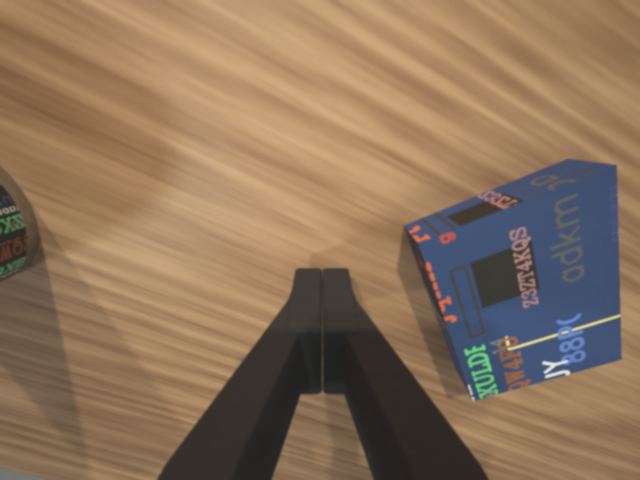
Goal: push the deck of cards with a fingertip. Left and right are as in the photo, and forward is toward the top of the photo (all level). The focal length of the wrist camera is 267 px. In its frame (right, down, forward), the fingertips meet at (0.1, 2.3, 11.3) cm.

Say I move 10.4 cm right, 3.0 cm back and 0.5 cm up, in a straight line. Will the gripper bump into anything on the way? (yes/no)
yes

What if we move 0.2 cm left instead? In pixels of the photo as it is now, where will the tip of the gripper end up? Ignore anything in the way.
(317, 294)

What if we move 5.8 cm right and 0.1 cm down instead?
(458, 293)

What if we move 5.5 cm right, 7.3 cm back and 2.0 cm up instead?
(441, 454)

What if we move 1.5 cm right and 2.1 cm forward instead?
(360, 249)
